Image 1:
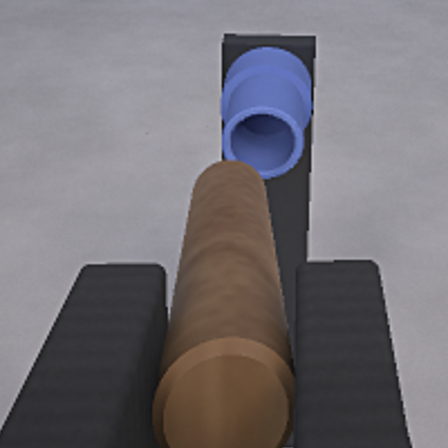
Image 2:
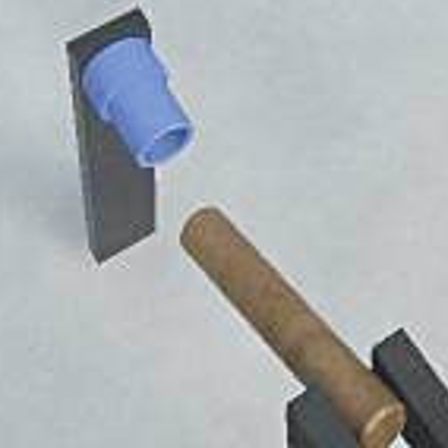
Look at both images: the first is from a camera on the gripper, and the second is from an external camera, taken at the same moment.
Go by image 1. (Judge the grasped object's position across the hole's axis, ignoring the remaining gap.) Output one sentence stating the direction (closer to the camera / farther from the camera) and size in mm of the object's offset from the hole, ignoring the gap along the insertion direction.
The object is 2.9 mm closer to the camera.
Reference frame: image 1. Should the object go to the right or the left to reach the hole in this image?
The right
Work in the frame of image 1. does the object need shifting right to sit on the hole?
yes
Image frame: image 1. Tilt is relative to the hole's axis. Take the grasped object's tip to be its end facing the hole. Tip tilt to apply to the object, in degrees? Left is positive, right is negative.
-3°
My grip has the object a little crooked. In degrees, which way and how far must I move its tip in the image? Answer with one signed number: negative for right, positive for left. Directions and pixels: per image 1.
-3°
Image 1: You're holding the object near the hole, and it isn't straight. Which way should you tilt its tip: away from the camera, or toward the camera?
toward
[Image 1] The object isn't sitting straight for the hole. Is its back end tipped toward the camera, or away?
Toward
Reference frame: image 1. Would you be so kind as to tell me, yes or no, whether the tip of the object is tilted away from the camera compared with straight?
Yes
